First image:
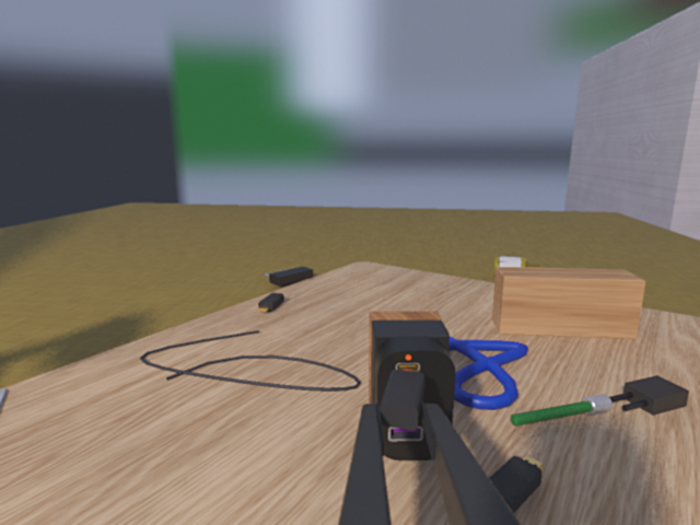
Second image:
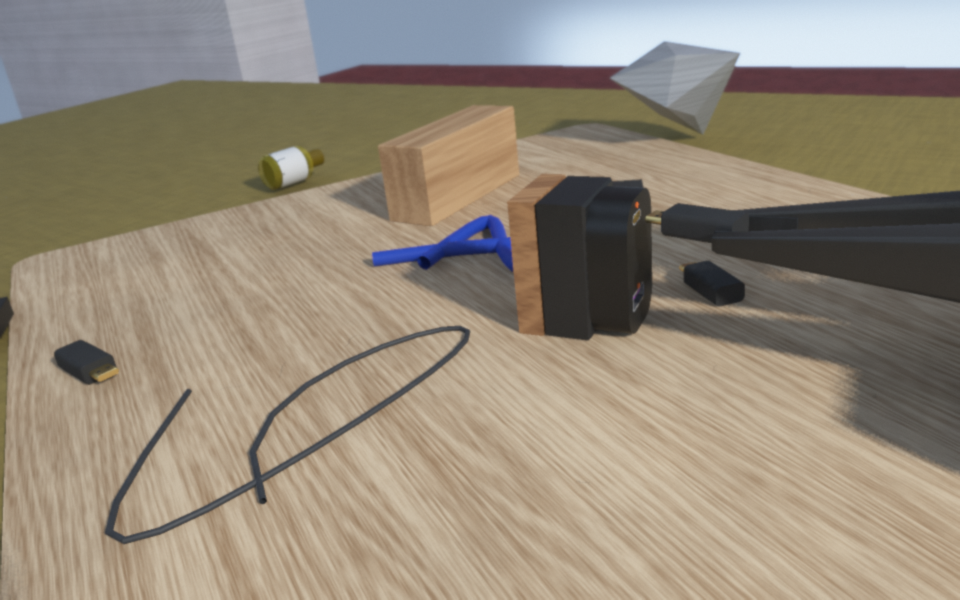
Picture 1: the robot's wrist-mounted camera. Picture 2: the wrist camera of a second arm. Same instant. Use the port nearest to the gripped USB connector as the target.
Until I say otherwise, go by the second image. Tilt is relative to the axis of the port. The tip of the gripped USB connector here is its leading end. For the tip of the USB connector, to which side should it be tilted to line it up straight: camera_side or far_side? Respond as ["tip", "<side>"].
["tip", "camera_side"]

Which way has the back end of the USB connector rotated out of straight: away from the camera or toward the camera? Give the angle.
Toward the camera, 14.2°

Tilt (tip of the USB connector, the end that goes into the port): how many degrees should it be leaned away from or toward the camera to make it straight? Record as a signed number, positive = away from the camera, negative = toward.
-14.2°

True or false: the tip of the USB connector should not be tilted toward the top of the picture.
True

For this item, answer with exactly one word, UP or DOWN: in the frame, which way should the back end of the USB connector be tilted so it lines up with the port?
UP
